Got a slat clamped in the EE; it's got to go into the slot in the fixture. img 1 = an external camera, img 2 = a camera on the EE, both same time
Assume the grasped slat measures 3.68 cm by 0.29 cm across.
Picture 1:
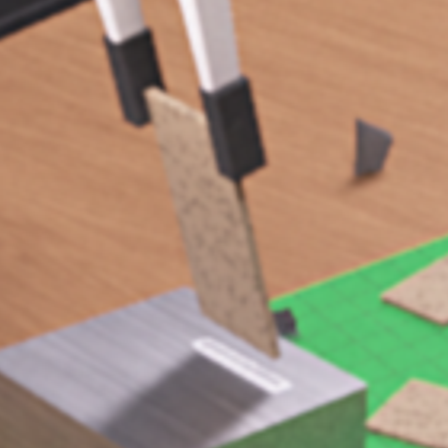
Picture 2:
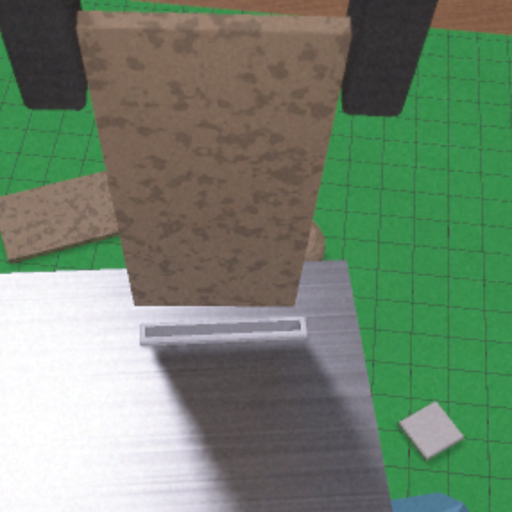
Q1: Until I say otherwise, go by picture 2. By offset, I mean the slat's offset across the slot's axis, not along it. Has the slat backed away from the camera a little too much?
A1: Yes
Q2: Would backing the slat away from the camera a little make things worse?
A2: Yes
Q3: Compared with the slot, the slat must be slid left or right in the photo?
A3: Right
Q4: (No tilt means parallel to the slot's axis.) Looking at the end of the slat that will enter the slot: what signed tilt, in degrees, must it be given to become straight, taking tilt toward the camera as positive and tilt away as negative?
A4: 14°
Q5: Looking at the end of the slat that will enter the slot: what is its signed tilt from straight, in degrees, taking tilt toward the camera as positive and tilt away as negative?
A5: -14°
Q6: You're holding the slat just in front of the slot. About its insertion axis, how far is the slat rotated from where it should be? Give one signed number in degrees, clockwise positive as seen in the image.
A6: +3°
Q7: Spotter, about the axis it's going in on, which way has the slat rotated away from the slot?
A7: Clockwise
